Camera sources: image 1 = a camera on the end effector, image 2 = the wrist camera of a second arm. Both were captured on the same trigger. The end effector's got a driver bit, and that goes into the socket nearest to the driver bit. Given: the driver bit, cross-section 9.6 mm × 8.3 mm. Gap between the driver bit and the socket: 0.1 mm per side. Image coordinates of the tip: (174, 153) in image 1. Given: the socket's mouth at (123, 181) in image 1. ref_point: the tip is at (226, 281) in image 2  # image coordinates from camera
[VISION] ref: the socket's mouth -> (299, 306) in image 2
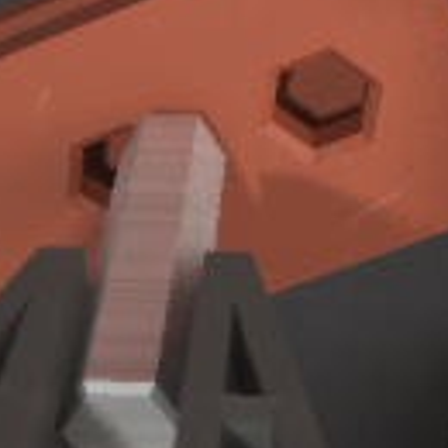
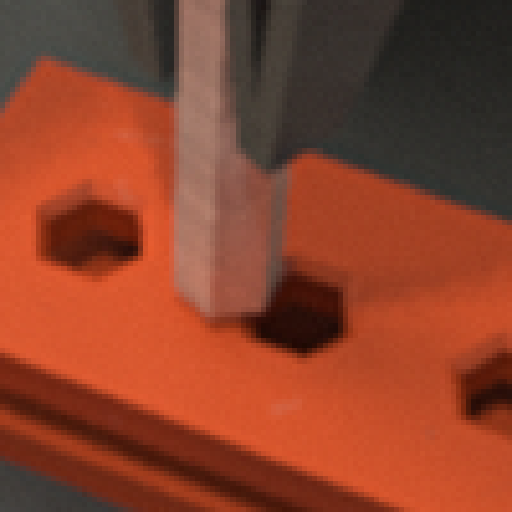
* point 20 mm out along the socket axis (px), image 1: (99, 293)
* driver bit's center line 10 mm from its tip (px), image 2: (231, 205)
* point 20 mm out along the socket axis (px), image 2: (306, 149)
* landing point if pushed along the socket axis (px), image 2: (226, 295)
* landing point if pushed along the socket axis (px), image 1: (175, 143)
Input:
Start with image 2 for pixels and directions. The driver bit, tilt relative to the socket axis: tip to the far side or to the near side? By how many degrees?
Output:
0.2 degrees to the near side
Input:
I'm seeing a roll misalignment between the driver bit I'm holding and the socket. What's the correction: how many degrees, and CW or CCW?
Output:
23.2° CCW
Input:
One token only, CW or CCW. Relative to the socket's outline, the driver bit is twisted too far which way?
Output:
CW
